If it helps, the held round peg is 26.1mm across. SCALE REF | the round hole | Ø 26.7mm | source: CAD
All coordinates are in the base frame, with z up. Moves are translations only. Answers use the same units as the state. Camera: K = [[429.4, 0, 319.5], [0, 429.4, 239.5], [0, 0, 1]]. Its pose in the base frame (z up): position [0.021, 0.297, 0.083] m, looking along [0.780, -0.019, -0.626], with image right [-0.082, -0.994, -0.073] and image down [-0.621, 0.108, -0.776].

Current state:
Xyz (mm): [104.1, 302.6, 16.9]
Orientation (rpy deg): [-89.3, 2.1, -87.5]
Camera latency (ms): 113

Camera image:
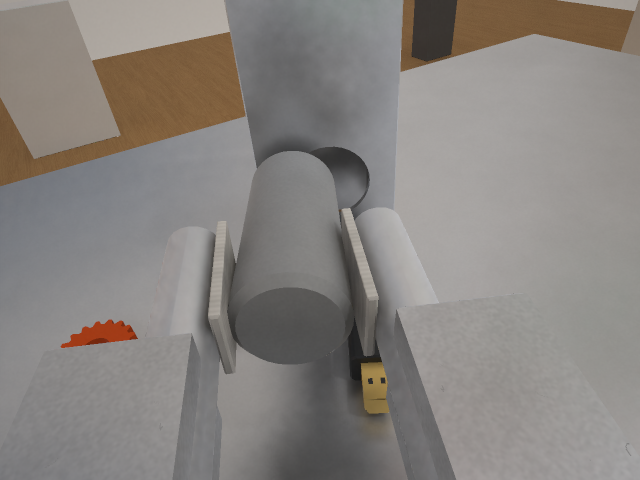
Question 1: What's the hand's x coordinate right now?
104.1 mm
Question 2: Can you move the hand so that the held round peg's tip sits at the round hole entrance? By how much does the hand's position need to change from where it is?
[3.7, -11.7, -2.6]
